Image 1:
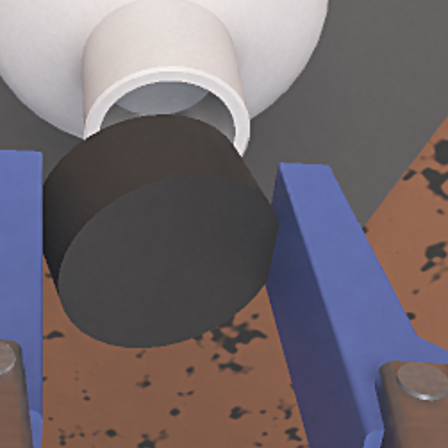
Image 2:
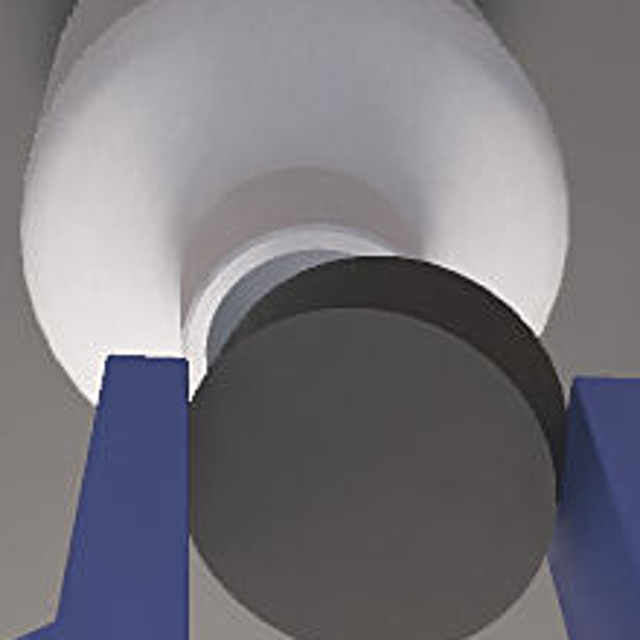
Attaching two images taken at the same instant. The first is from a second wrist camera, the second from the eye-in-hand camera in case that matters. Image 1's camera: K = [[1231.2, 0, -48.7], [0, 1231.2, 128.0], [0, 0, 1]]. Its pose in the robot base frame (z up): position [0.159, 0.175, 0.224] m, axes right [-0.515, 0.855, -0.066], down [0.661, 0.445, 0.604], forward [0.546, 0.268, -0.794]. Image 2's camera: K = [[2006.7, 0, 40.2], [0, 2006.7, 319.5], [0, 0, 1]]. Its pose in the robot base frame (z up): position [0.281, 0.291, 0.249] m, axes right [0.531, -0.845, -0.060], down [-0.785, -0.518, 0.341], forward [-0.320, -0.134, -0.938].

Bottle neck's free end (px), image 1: [166, 136]
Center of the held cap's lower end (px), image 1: [139, 201]
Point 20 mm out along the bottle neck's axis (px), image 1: [178, 233]
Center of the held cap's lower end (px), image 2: [385, 422]
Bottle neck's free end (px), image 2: [314, 352]
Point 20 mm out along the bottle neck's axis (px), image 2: [332, 446]
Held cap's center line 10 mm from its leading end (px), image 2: [365, 474]
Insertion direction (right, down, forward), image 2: [0.06, -0.34, 0.94]
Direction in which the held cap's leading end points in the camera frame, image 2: [0.30, -0.34, 0.89]
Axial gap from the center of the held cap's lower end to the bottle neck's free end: 14.4 mm
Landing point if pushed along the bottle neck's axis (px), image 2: [368, 357]
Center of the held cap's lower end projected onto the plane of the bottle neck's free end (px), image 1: [133, 133]
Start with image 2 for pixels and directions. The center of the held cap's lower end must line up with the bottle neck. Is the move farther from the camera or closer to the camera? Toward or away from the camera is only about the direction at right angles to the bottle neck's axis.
Closer
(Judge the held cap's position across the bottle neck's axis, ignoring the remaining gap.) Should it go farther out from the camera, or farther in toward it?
Farther in toward the camera, 1.4 mm.
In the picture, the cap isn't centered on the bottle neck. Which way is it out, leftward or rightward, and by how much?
Rightward, 4.4 mm
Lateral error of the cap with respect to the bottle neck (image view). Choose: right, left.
Right
